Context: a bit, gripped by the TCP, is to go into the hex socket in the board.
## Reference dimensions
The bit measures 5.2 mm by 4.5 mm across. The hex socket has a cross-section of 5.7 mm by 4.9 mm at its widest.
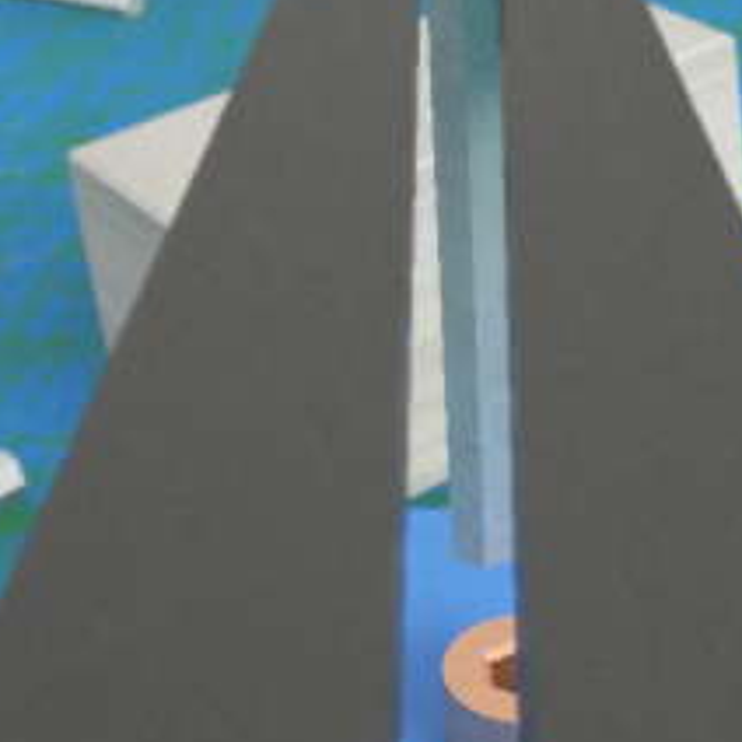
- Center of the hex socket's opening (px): (526, 667)
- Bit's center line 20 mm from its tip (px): (475, 295)
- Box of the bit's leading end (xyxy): [452, 527, 518, 571]
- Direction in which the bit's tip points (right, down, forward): [0.04, 0.93, 0.37]
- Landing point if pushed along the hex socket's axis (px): (485, 661)
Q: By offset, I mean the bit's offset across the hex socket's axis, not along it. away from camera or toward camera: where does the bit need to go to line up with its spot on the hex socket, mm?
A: toward camera, 1 mm
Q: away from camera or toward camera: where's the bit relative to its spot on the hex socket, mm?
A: away from camera, 1 mm
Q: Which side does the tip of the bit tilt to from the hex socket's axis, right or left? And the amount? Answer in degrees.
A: 2° right
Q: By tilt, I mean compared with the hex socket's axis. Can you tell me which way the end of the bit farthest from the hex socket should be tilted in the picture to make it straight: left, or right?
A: Right
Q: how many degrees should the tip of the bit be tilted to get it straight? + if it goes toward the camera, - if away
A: +2°
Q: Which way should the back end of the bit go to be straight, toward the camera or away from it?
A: Away from the camera, by 2°.
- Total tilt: 2°
